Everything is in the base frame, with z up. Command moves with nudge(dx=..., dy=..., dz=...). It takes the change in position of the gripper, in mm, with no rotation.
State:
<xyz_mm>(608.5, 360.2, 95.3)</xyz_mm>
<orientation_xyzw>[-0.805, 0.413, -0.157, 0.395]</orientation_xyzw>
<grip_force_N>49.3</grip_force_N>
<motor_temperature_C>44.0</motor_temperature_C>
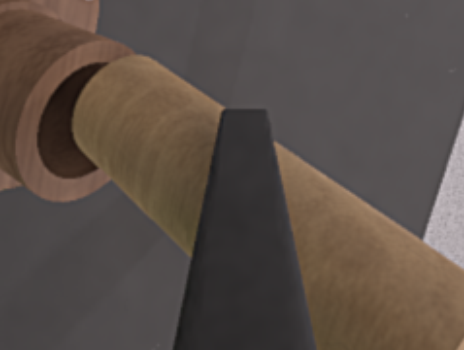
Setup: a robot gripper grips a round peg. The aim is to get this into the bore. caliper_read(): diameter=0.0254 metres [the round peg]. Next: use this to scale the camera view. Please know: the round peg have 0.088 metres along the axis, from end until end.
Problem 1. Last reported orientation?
[-0.805, 0.413, -0.157, 0.395]
